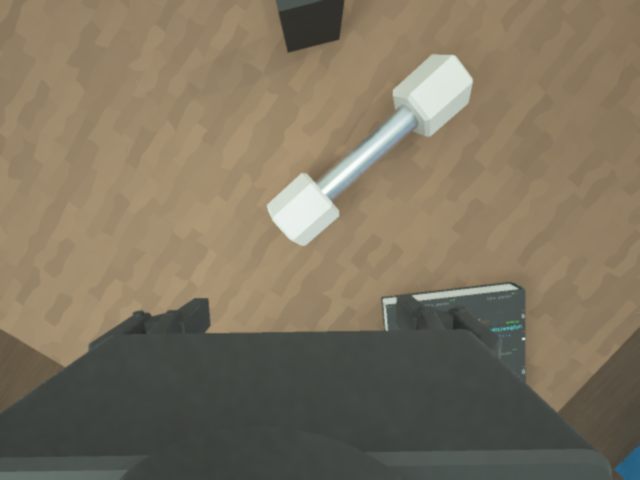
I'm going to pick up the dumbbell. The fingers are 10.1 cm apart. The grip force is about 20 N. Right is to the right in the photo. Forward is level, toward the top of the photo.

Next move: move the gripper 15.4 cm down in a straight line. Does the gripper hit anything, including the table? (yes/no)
yes
